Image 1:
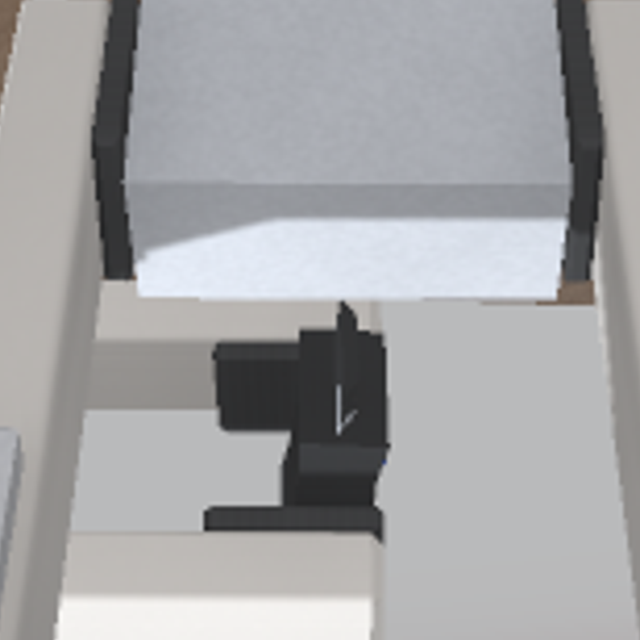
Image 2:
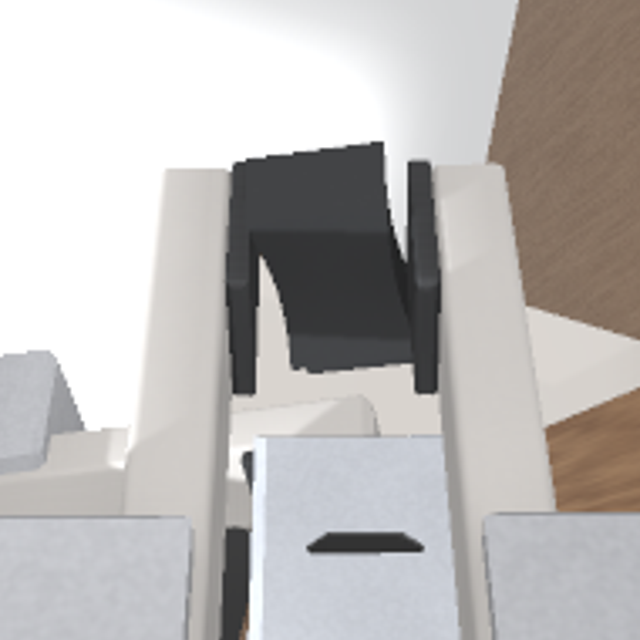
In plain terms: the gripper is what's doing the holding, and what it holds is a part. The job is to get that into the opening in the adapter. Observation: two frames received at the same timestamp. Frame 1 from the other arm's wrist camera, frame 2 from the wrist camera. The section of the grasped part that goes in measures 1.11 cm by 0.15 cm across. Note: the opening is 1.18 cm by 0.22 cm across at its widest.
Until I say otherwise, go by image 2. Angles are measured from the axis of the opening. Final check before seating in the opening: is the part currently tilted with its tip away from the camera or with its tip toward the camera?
It is tilted with its tip 6.4° away from the camera.
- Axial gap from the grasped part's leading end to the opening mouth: 26.9 mm
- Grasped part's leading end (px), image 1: (349, 347)
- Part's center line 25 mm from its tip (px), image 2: (316, 188)
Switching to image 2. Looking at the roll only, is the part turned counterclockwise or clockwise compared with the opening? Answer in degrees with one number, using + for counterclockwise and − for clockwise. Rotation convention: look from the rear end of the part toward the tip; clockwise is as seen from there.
-0.7
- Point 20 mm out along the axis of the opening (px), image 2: (364, 413)
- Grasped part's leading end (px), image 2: (364, 362)
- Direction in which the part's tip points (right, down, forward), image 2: [0.20, 0.75, 0.63]
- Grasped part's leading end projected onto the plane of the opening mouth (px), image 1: (350, 168)
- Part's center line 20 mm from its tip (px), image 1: (326, 489)
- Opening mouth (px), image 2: (365, 542)
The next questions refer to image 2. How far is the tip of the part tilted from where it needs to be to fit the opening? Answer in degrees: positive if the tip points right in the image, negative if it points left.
+9.3°
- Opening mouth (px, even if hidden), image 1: (346, 168)
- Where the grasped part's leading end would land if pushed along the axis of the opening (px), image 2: (365, 539)
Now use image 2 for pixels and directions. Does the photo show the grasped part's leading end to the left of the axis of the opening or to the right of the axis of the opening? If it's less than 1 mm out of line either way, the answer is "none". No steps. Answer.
none
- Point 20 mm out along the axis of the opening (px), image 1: (346, 305)
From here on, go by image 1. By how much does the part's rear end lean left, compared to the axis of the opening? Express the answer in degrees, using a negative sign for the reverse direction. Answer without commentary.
6.0
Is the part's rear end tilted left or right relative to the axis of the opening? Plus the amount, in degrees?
Left, 6.0°
